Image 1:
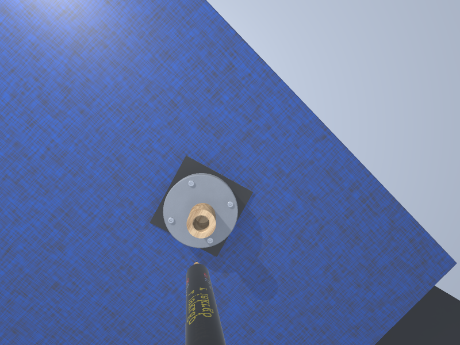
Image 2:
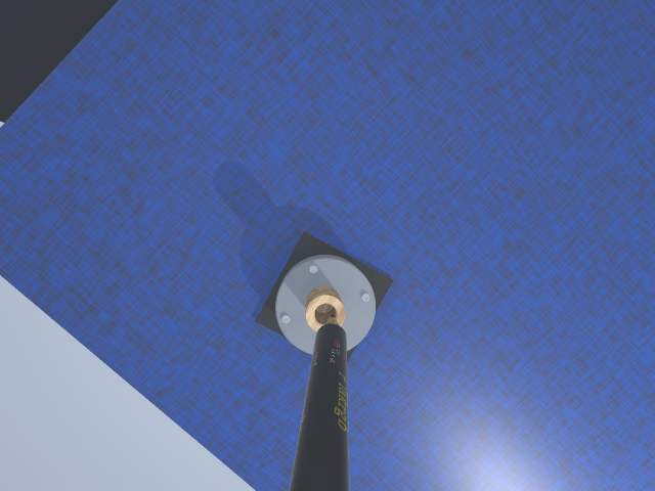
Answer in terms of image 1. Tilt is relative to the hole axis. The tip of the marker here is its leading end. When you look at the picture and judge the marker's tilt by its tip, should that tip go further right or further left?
The tip should go further right.
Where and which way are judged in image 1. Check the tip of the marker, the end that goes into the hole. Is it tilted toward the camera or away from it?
Away from it
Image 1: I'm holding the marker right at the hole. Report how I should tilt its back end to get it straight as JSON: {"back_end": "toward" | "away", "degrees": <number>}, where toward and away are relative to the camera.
{"back_end": "away", "degrees": 7}
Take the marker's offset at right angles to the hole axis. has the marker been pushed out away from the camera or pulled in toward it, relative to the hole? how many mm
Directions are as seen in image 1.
pushed out away from the camera, 14.9 mm
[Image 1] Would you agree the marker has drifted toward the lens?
No
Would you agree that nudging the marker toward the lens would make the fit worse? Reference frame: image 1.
No
